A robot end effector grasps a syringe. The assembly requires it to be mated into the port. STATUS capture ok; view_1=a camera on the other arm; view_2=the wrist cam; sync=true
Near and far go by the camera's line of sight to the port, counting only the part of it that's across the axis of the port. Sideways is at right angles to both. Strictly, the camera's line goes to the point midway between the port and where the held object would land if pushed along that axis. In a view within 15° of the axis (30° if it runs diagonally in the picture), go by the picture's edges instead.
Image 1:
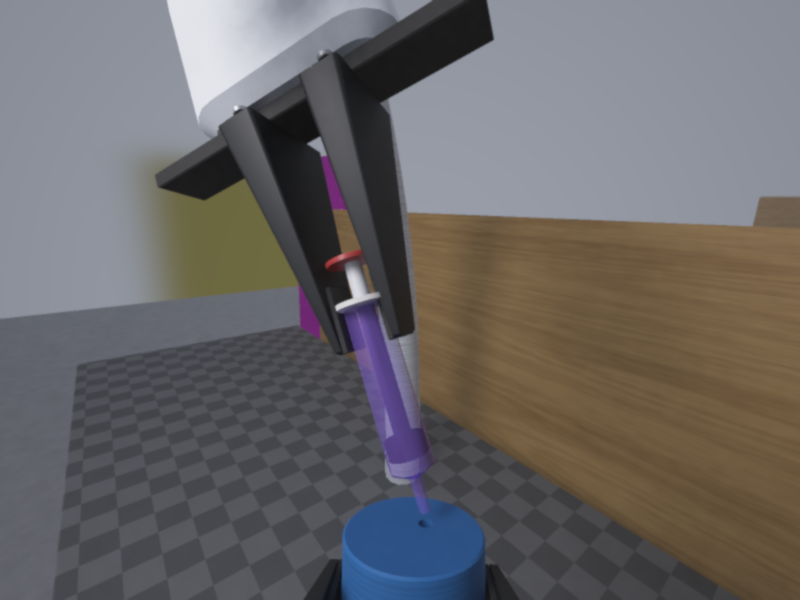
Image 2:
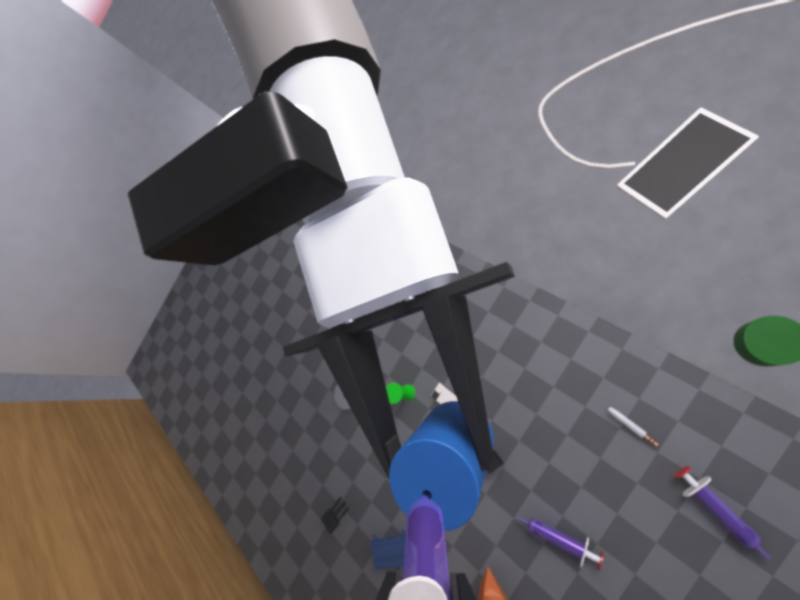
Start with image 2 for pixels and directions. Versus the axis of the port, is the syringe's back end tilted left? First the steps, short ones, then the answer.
Tip at x=424, y=499
50 mm back along its center line: x=425, y=584
If it were straight, that would be at x=378, y=586
The difference has a component of 41.6 px right
At about 3.44 px/mm, that's 41.6 / 3.44 = 12.1 mm
Its back end leans asin(12.1 / 50) = 14° that way, so its tip points left
Answer: no

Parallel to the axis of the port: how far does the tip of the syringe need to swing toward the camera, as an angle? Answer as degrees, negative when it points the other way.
11
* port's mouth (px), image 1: x=425, y=523
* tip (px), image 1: x=425, y=510
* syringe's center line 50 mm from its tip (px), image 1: x=379, y=354
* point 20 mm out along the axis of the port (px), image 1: x=426, y=457
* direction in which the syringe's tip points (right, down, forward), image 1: [0.29, 0.95, -0.10]
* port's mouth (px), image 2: x=426, y=494
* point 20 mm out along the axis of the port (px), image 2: x=412, y=521
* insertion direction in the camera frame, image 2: [0.35, -0.05, 0.94]
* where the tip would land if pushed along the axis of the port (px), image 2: x=426, y=494
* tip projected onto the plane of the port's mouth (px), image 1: x=425, y=523
